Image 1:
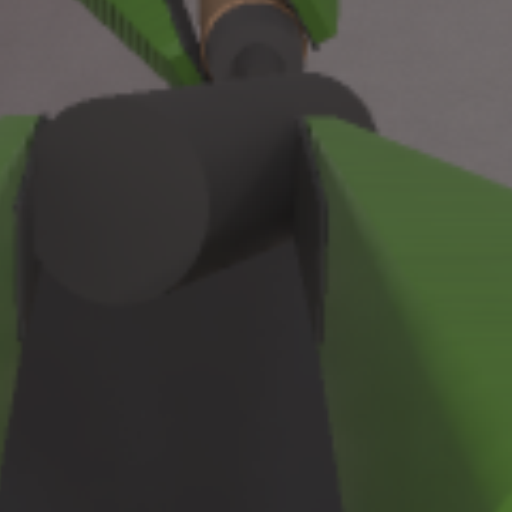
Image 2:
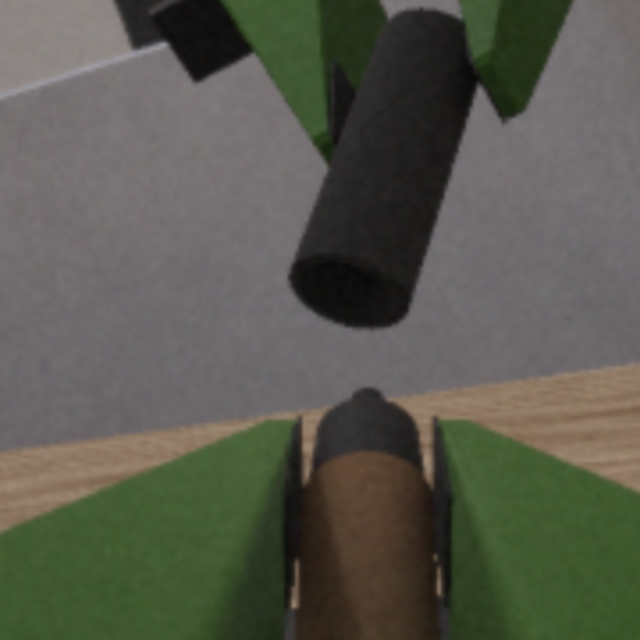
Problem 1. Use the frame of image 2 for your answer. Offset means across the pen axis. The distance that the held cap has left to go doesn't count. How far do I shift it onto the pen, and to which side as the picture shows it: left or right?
3 mm to the right
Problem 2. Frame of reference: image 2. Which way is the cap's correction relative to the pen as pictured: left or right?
Right
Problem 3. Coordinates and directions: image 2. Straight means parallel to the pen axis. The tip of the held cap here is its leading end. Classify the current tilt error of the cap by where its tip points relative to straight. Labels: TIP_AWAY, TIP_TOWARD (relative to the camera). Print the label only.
TIP_AWAY
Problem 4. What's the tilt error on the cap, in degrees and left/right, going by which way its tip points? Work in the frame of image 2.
15.0° left
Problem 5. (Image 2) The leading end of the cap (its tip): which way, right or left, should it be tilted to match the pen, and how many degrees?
Right, 15.0°
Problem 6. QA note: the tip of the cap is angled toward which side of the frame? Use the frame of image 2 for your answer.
Left
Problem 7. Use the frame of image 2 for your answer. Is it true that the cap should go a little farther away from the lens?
No
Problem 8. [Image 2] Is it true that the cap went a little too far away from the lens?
Yes
